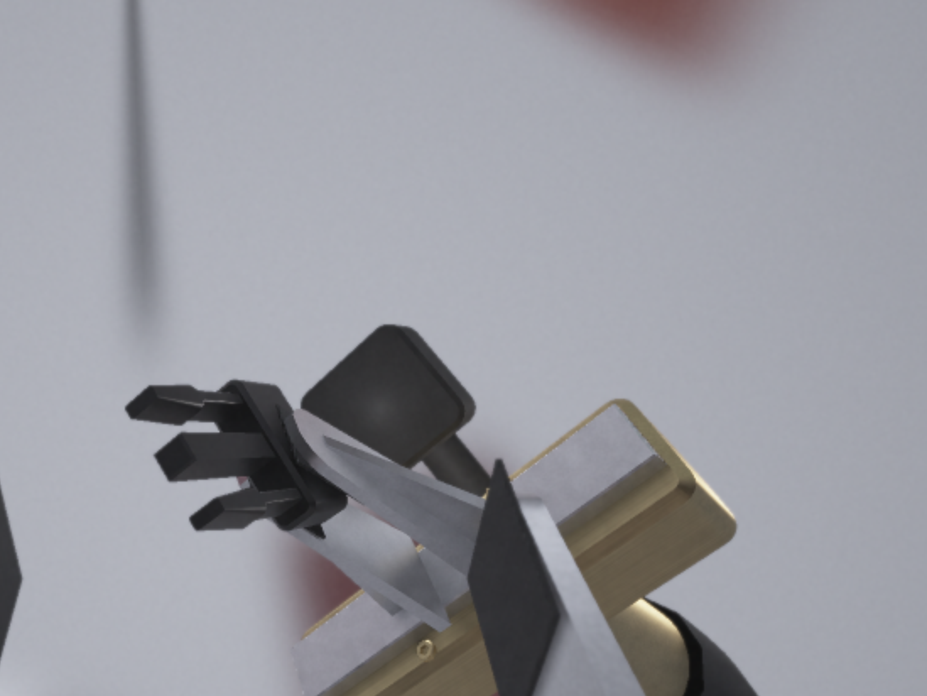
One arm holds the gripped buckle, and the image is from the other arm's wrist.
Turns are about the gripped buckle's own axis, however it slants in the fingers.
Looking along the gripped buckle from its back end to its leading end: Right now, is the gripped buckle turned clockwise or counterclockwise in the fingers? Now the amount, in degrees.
4.5° counterclockwise
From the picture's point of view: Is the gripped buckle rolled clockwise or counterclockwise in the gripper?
Clockwise
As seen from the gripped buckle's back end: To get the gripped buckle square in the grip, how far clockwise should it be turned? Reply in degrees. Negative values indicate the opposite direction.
4.5
